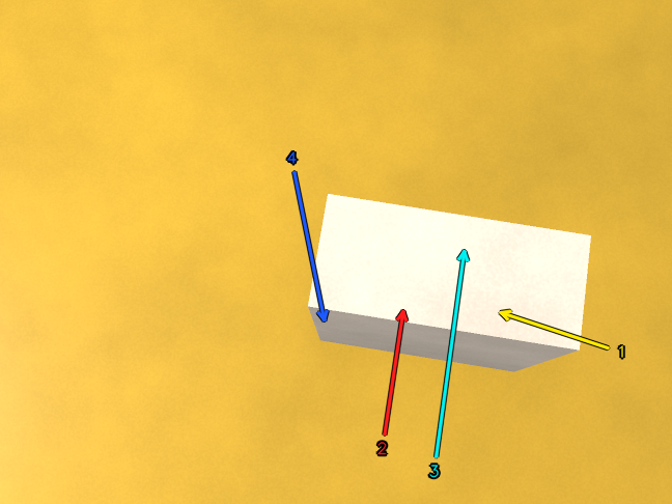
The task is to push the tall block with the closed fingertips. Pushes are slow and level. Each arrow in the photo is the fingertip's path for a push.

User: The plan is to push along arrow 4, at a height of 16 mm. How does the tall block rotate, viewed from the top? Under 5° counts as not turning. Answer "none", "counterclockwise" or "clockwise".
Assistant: counterclockwise
